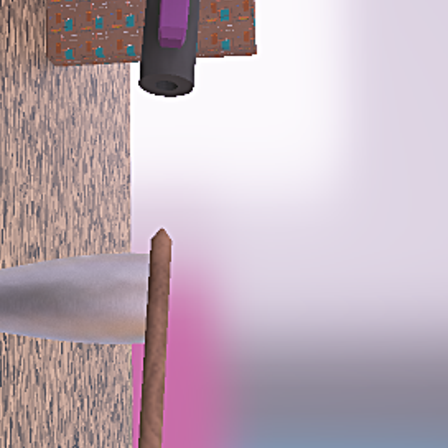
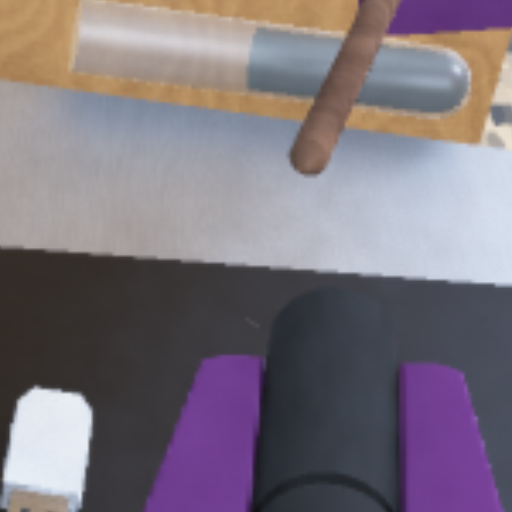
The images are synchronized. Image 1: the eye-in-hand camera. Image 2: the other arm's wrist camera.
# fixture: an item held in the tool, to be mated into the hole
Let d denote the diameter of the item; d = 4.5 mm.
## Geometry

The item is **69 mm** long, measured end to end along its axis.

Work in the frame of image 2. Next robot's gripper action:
Swing the item's back end 10 deg left, pivoting on its leading end. Move the item 4 mm right and 2 mm away from the camera. Then push it straight in.
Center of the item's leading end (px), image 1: (162, 229)
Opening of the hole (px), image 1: (166, 85)
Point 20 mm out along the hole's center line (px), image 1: (158, 172)
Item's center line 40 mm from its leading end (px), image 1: (151, 414)
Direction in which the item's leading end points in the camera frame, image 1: [0.06, -0.90, 0.44]
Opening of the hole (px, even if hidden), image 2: (332, 344)
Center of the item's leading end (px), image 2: (303, 169)
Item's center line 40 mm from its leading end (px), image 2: (371, 24)
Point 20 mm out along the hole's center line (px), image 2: (337, 237)
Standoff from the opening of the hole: 31 mm
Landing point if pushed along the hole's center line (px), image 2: (289, 326)
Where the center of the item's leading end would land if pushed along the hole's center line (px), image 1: (172, 94)

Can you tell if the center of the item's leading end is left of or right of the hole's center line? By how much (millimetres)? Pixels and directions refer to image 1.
Right, 2 mm

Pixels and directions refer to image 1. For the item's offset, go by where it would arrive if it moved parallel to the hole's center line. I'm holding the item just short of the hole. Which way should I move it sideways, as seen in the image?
Left.
